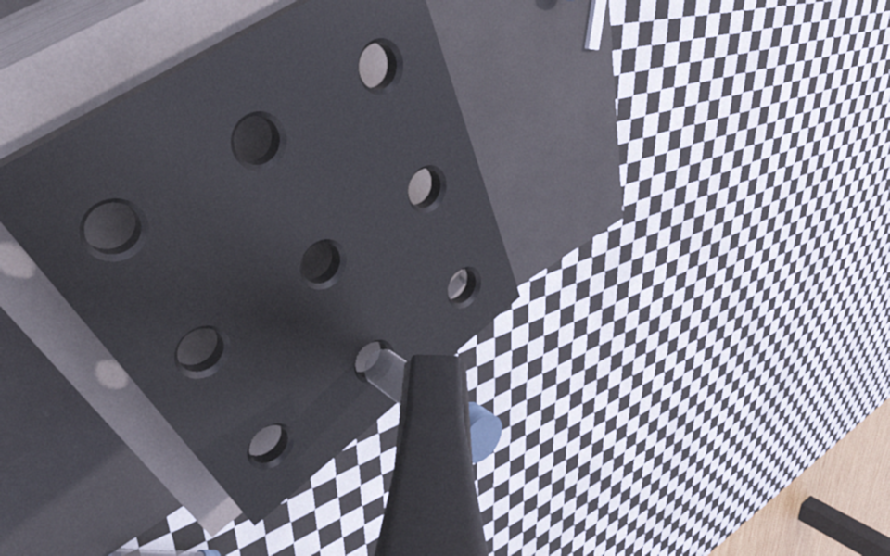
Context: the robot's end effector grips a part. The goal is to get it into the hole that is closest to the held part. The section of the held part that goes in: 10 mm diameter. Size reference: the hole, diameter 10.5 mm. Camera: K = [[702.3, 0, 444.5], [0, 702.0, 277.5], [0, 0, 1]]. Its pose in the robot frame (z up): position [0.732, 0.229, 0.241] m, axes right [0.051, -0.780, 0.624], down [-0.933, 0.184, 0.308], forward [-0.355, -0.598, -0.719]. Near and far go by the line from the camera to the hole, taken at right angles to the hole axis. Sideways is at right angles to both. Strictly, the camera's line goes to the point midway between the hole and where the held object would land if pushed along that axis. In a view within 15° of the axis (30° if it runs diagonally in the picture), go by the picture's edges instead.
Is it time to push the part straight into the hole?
Yes. It's lined up and straight, so guide it straight in.
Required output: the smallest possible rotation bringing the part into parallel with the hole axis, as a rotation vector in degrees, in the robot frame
[0, 0, 0]
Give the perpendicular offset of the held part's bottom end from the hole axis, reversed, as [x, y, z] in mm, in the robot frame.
[0.1, -0.1, 0.0]
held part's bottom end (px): (378, 365)
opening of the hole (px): (374, 361)
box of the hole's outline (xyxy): [357, 343, 390, 379]
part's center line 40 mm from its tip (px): (476, 435)
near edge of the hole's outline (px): (362, 353)
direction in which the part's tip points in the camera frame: [-0.62, -0.31, 0.72]
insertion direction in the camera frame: [-0.62, -0.31, 0.72]
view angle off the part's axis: 43°
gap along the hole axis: 2 mm
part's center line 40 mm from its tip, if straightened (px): (476, 435)
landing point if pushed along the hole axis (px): (374, 362)
